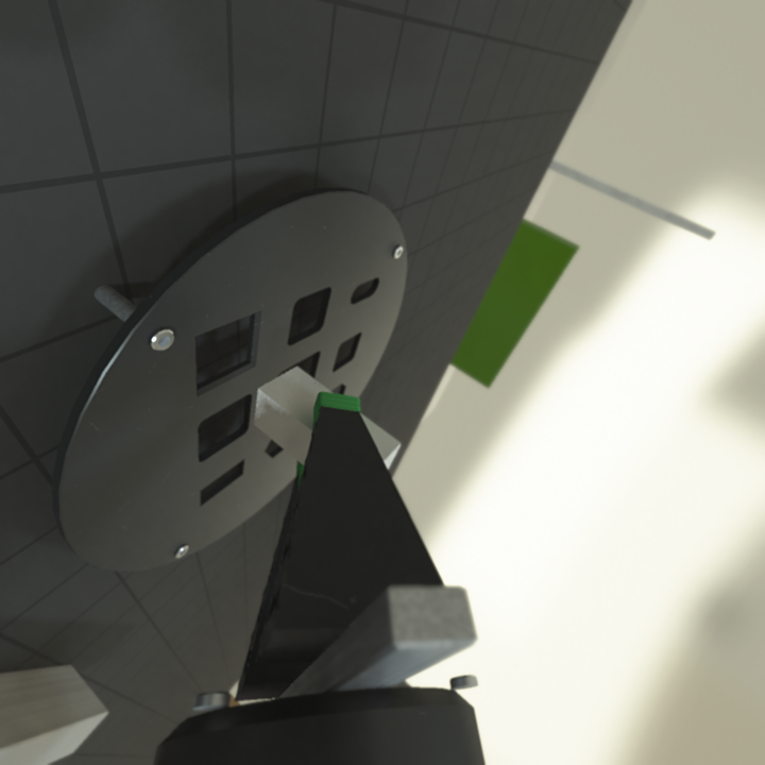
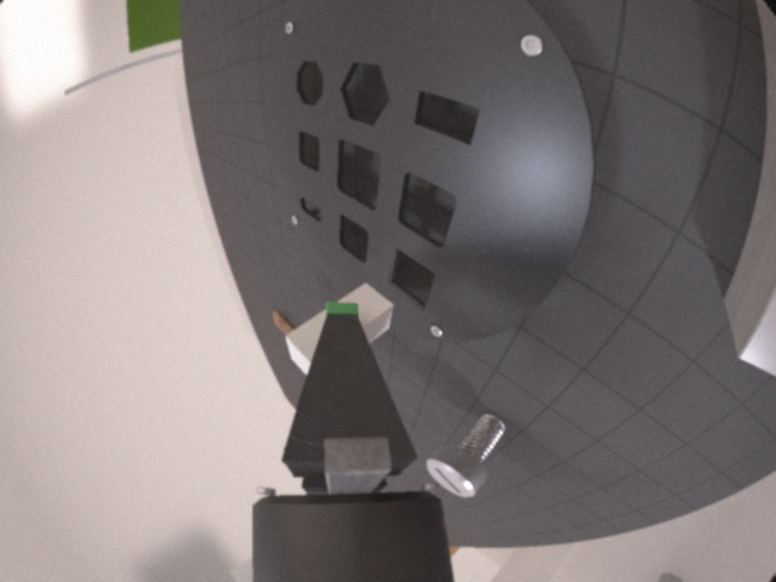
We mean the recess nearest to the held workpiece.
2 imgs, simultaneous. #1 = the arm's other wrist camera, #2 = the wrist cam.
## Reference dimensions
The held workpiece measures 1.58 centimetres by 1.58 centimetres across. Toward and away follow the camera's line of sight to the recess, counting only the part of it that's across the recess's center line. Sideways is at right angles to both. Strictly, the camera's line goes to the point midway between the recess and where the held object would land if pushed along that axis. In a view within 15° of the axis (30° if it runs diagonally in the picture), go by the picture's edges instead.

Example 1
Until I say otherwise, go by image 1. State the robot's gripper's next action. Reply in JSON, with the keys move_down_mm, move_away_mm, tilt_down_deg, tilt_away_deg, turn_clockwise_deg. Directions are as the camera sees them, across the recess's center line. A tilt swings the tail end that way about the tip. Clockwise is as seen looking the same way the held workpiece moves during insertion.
{"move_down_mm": -1.6, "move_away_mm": 1.2, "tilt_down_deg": 0, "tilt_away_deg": 0, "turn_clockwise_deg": 0}
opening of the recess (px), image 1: (229, 353)
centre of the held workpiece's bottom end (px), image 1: (274, 394)
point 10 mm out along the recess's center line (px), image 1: (250, 369)
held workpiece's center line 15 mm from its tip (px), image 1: (310, 422)
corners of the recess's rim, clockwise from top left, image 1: (199, 338), (258, 315), (253, 365), (200, 392)
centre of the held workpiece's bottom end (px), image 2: (378, 305)
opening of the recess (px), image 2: (408, 279)
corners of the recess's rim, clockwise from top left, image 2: (394, 249), (432, 275), (422, 308), (389, 282)
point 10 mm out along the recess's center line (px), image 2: (394, 289)
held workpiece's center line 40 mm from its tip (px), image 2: (302, 360)
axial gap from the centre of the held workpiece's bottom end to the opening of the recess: 22.7 mm
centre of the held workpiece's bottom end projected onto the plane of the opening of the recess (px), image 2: (412, 281)
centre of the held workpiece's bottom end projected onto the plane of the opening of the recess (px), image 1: (224, 355)
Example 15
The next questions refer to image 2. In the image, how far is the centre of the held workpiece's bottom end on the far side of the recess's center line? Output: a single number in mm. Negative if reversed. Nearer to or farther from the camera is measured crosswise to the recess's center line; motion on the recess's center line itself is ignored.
-1.0
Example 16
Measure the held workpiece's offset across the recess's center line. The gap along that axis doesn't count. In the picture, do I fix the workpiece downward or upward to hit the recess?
Fix it upward in the picture.
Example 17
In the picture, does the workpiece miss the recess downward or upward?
It misses downward in the picture.
